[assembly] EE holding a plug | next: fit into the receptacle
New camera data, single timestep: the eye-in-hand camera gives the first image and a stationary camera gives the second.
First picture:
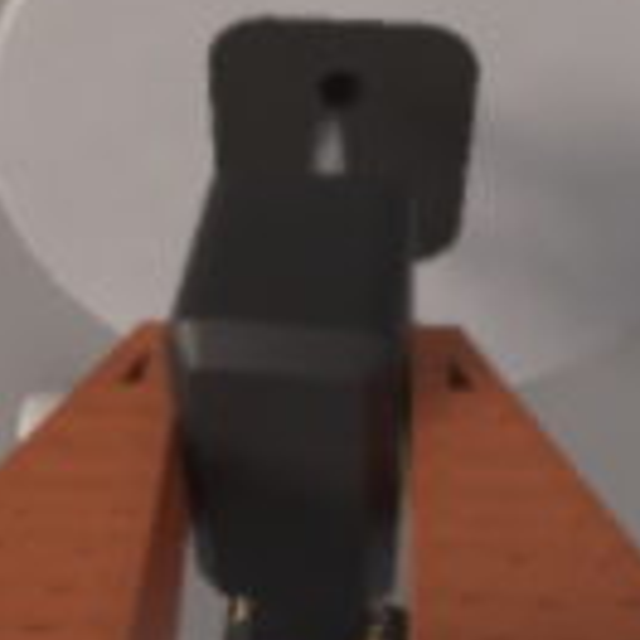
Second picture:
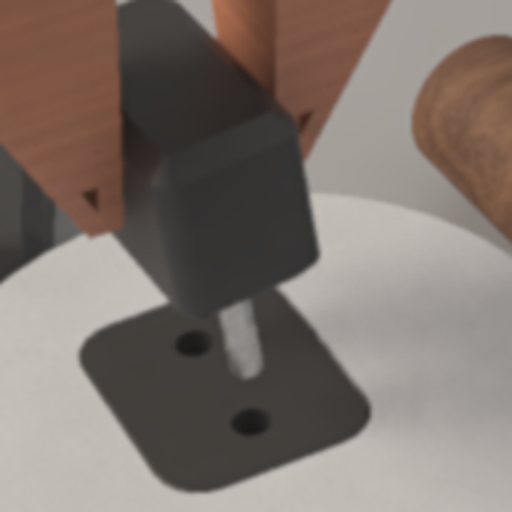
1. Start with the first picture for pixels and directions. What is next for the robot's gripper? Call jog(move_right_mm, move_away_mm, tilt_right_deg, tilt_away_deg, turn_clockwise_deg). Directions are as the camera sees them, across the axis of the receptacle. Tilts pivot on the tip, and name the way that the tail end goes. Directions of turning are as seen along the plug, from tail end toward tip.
jog(-0.1, 0.4, 3, 2, 2)
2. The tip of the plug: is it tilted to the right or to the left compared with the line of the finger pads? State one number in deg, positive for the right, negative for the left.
4
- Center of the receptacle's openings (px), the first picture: (340, 151)
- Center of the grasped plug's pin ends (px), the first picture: (337, 194)
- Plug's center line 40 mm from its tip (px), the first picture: (289, 468)
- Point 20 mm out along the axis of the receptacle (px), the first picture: (330, 269)
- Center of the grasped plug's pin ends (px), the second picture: (216, 333)
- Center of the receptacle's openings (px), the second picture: (222, 382)
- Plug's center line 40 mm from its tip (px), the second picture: (164, 93)
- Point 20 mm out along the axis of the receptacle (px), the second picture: (208, 269)
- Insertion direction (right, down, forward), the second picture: [0.10, 0.74, 0.67]
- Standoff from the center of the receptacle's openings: 8.3 mm
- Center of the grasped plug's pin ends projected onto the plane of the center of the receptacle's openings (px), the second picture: (222, 380)
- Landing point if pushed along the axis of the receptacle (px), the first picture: (341, 148)
